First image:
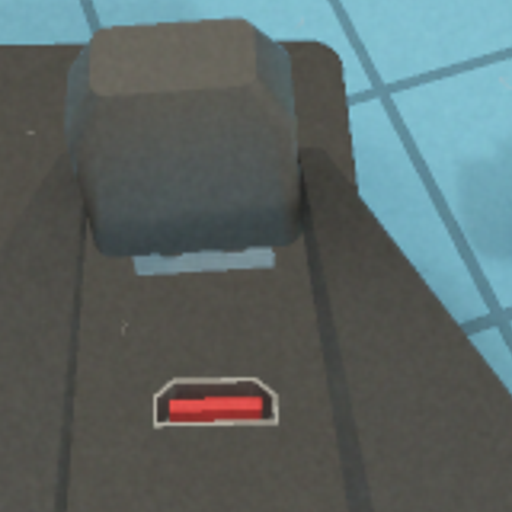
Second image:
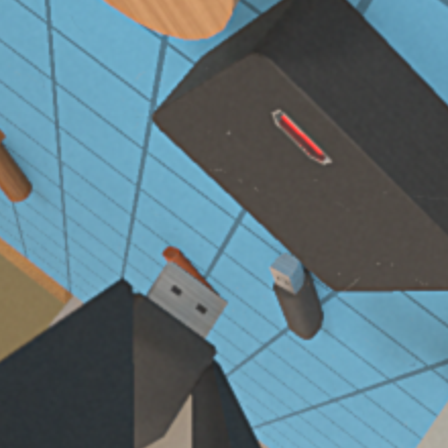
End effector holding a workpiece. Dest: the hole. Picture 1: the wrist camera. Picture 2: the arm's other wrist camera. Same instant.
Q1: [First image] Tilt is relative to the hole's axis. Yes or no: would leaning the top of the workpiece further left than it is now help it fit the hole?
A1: no
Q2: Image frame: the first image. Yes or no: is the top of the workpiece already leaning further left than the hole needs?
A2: yes
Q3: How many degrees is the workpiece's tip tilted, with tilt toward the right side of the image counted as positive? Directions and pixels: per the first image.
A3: 5°
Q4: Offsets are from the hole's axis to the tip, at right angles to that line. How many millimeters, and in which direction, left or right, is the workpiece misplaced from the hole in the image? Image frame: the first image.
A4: 1.7 mm, left
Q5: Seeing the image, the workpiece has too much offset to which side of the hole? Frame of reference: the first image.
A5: The left
